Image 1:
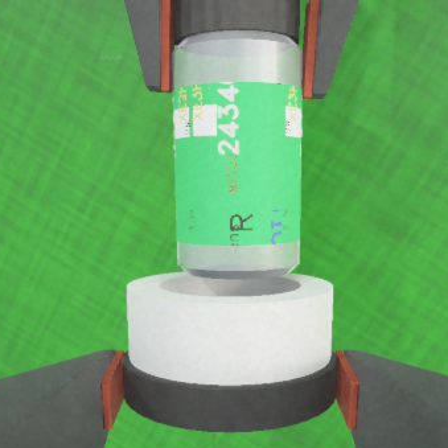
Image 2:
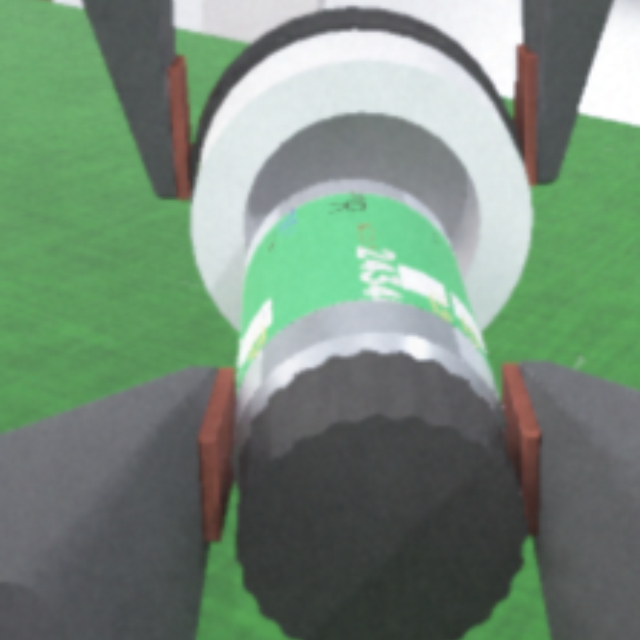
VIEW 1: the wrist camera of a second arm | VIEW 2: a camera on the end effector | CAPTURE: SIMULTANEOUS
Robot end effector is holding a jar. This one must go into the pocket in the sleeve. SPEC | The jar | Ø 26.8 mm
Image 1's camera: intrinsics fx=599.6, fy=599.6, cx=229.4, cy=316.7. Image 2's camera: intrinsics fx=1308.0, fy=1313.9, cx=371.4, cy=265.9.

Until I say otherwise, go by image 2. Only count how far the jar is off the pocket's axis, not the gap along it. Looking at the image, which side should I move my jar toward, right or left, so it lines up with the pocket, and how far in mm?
Right, 2.3 mm
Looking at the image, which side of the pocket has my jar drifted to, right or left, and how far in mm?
Left, 2.3 mm
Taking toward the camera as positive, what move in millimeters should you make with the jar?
5.3 mm
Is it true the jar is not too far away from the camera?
No
